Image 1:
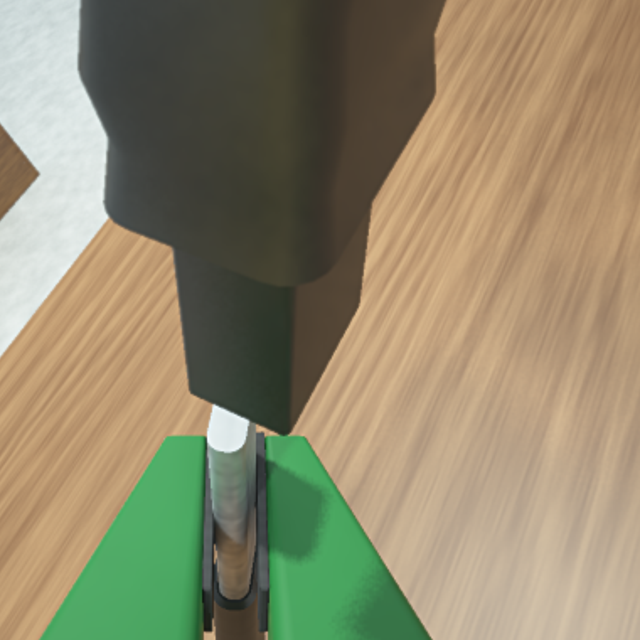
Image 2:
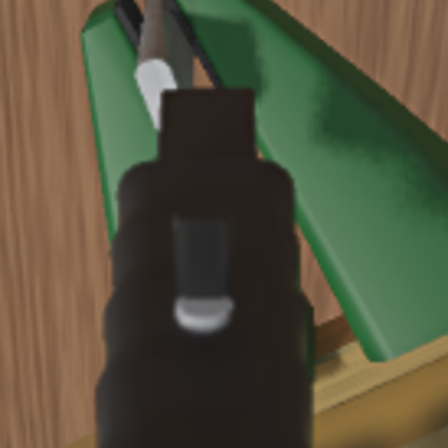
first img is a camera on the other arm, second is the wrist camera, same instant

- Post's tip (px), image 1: (232, 407)
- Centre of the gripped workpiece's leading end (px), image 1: (277, 346)
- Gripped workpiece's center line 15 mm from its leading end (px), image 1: (280, 197)
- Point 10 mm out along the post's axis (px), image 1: (228, 331)
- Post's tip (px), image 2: (164, 101)
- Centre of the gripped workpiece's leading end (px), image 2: (208, 156)
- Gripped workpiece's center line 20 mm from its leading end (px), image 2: (207, 281)
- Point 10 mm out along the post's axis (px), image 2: (159, 149)
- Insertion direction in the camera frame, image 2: [0.03, -0.49, 0.87]
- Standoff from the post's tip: 1.09 cm
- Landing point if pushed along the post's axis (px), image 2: (210, 103)
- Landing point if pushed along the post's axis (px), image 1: (275, 430)
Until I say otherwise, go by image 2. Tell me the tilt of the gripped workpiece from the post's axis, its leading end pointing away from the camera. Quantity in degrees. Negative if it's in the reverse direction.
-2
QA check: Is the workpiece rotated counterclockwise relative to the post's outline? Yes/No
No
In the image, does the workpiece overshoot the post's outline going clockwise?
Yes.
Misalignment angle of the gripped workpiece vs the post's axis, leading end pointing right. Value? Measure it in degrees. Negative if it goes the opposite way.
-1
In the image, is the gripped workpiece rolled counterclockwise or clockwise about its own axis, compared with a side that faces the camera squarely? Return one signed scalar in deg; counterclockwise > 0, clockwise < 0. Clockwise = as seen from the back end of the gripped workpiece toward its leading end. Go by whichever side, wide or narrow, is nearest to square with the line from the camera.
1
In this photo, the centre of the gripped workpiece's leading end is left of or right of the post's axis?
Right
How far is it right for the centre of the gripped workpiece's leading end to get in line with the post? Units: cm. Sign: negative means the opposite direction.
-0.42
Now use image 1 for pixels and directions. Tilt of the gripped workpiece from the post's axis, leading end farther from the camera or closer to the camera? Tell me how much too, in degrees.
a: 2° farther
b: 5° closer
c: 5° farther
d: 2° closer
a
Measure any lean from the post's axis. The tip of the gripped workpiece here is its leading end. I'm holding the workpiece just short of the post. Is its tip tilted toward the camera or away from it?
Away from the camera.
